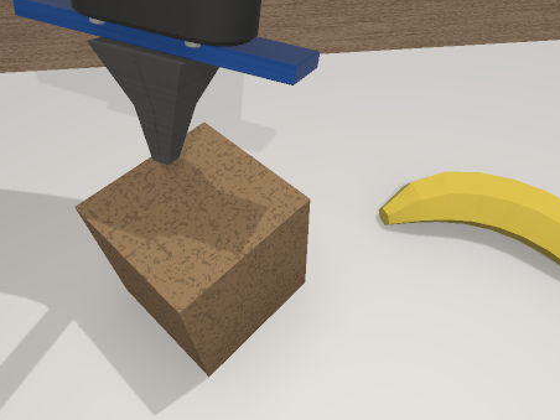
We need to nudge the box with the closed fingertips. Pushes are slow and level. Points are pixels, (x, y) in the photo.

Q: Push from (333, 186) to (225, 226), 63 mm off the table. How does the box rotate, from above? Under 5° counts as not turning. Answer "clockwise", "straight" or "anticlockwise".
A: clockwise
